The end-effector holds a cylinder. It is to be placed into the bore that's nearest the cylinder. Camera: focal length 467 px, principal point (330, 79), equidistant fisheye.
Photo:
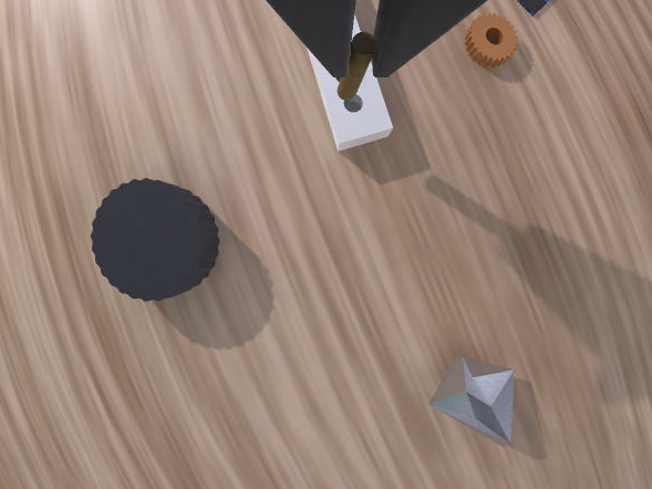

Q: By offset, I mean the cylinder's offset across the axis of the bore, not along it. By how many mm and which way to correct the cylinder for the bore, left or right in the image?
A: 2.9 mm right

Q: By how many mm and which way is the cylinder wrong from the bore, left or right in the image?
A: 2.9 mm left

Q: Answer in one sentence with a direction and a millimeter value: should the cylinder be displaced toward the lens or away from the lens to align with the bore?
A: It should be displaced 1.2 mm away from the lens.

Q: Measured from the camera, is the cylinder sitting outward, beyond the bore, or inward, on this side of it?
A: Inward

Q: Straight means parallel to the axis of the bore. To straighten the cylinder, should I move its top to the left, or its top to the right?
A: Top to the left

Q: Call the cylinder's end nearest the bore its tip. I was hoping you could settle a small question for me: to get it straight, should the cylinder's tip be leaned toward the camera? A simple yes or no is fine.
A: No
